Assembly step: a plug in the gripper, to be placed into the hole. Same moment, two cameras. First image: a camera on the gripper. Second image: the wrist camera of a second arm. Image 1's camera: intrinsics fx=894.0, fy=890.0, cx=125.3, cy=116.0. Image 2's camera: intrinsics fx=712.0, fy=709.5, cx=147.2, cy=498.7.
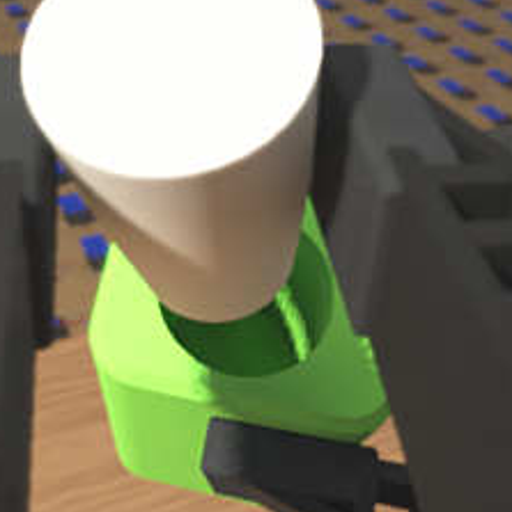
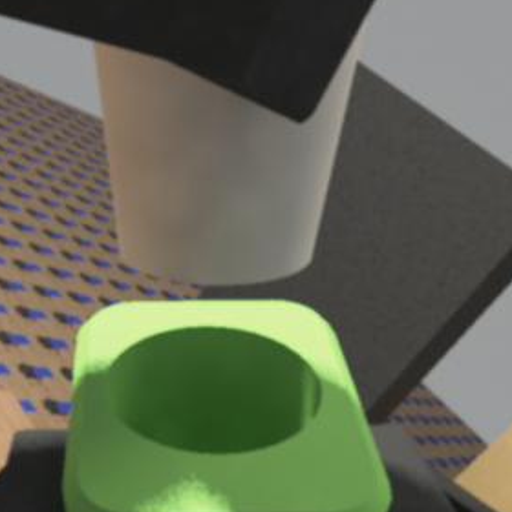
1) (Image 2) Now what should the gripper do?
Swing the plug's back end 8° towards the camera, pivoting on its tip. Move the plug 1 mm right and 5 mm towards the camera. Then guide it straight in.
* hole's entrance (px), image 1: (244, 288)
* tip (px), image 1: (215, 245)
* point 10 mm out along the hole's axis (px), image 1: (250, 262)
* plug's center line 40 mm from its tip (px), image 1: (172, 65)
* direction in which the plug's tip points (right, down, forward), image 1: [0.18, 0.52, 0.83]
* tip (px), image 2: (214, 251)
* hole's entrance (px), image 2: (212, 383)
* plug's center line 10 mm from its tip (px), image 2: (219, 146)
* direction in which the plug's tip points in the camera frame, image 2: [0.01, 0.80, 0.60]
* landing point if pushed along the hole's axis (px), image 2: (207, 359)
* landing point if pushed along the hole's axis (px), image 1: (210, 282)
